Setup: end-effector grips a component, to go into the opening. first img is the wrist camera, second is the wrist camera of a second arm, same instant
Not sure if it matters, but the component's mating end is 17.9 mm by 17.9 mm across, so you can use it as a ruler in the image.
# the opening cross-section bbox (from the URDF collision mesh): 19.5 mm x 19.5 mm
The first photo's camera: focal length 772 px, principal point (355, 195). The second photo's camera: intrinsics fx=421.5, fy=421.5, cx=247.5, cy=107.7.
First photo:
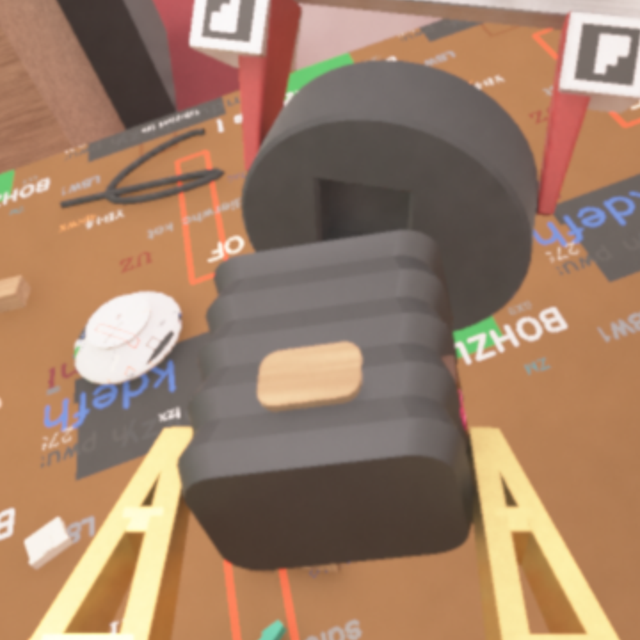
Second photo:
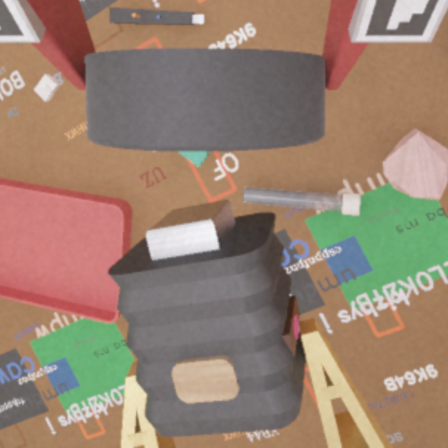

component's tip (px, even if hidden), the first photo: (336, 273)
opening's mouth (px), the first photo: (363, 222)
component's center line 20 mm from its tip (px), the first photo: (334, 355)
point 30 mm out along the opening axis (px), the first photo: (326, 326)
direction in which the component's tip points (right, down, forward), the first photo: [0.00, -0.64, 0.77]
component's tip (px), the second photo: (189, 214)
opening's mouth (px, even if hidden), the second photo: (193, 137)
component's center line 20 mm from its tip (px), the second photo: (207, 285)
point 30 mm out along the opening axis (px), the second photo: (194, 245)
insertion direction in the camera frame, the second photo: [0.00, -1.00, -0.04]
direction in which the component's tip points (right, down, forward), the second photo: [-0.24, -0.97, -0.03]
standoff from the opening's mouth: 20.0 mm
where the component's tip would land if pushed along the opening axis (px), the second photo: (189, 139)
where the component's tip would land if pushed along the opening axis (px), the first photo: (360, 208)
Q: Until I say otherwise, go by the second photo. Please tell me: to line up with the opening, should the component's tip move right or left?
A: right
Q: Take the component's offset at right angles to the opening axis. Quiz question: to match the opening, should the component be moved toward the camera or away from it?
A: Away from it
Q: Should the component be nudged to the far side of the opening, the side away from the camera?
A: Yes
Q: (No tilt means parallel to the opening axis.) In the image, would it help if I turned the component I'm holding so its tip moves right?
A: Yes
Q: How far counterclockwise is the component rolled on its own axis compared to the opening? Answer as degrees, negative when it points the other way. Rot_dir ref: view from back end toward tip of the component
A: 11
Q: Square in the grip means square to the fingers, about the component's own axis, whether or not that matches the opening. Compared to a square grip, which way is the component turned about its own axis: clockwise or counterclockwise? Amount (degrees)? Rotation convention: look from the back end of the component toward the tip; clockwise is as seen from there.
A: 12 degrees counterclockwise
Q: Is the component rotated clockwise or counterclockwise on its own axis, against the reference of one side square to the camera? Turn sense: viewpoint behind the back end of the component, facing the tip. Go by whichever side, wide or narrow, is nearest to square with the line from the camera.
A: counterclockwise
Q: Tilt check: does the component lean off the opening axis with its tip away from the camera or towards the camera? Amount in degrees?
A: 2 degrees away
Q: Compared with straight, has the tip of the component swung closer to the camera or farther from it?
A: farther
